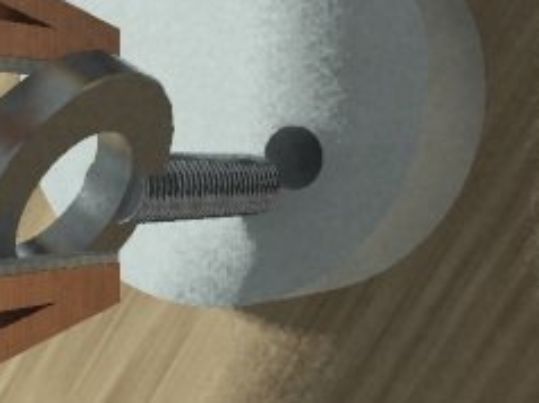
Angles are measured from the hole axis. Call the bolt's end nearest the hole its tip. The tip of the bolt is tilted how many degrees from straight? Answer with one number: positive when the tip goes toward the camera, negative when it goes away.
+2°

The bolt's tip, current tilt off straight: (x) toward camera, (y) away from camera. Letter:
x

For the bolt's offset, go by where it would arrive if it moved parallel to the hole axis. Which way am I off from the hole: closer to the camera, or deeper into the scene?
Deeper into the scene.

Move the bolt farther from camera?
No

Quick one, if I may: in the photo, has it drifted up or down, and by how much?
Down, 3.6 mm

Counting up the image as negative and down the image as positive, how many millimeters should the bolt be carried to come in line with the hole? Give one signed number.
-3.6 mm
